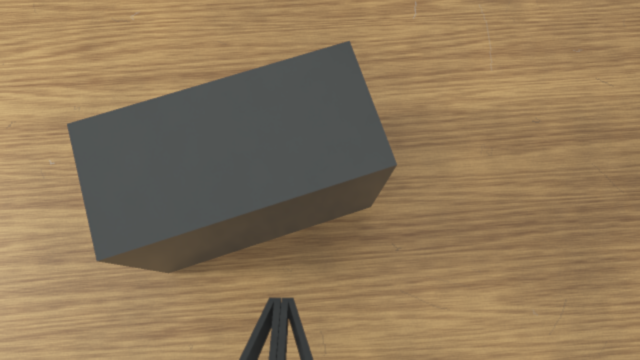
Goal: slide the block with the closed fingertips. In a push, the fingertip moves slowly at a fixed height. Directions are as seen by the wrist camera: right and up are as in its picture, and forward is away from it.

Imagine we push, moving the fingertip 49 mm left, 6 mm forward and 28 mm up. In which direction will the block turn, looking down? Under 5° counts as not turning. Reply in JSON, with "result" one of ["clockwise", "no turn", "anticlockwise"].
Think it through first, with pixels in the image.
The push goes from [281, 306] to [129, 215].
In the image, it goes mostly left.
The center of mass is at [246, 173]. Projected to the push's height, it's at [234, 151].
The push's line passes below the center of mass.
Pushing left, below the center of mass, turns it clockwise.
Answer: {"result": "clockwise"}

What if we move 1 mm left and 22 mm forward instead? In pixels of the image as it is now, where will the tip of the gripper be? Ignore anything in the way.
[282, 290]
